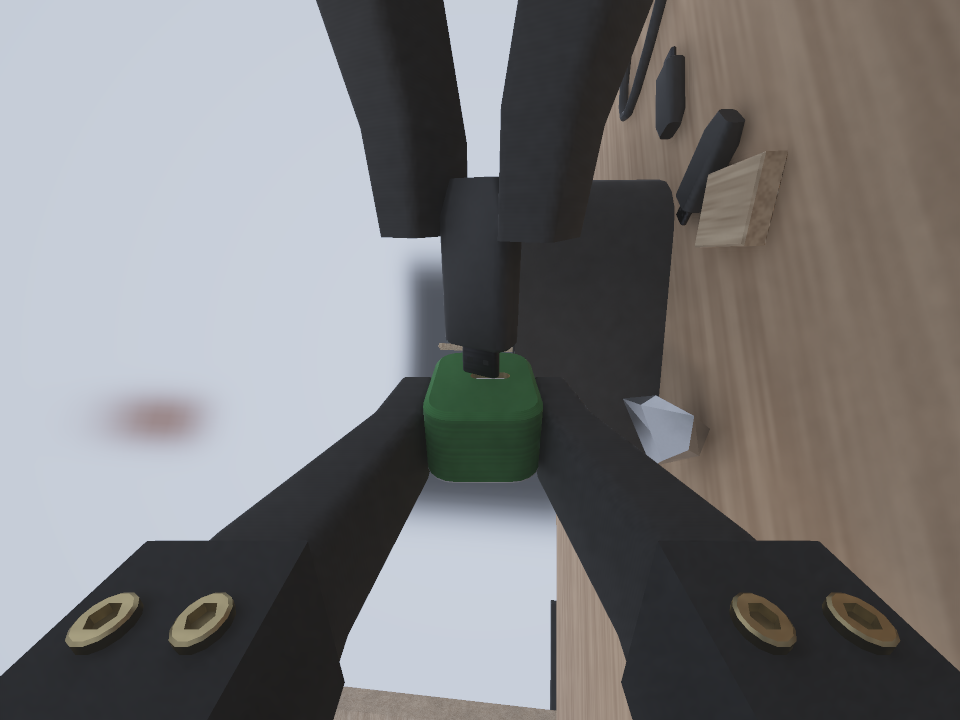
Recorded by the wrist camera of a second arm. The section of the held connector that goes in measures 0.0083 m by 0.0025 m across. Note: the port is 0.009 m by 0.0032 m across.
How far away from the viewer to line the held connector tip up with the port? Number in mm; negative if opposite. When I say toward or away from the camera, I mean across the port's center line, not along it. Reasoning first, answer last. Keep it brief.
Tip at (480, 373), port at (490, 375)
Gap along the axis ≈ 3.1 mm
Pushed straight in, it lands at (480, 386)
Its miss has a component of 10.9 px toward the viewer
Scale that way ≈ 2.05 px/mm
Offset = 10.9 / 2.05 = 5.3 mm
Answer: 5.3
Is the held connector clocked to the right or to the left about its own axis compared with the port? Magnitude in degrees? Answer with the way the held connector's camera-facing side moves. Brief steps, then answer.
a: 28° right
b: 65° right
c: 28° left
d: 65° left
Across its tip, its midline runs from (464, 369) to (498, 377)
Matched to the port, that would run from (461, 373) to (500, 373)
So it's rolled about 28° to the left
Answer: c
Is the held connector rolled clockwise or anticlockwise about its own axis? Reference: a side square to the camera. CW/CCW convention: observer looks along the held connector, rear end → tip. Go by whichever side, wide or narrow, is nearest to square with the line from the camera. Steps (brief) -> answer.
Across its tip, its midline runs from (464, 369) to (498, 377)
Square to the camera, that would run from (461, 373) to (500, 373)
So it's rolled about 28° clockwise
Answer: Clockwise
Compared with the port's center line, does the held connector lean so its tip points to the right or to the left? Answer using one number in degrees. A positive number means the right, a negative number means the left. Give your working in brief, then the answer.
Tip at (480, 373)
30 mm back along its center line: (480, 218)
If it were straight, that would be at (480, 218)
The difference has a component of 0.3 px to the right
At about 5.74 px/mm, that's 0.3 / 5.74 = 0.1 mm
Its rear end leans asin(0.1 / 30) = 0° that way
Answer: 0
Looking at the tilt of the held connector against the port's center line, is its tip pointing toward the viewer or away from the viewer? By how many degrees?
1° away
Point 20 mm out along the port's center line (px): (491, 287)
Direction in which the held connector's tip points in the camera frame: [0.00, 0.91, 0.40]
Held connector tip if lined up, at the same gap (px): (490, 363)
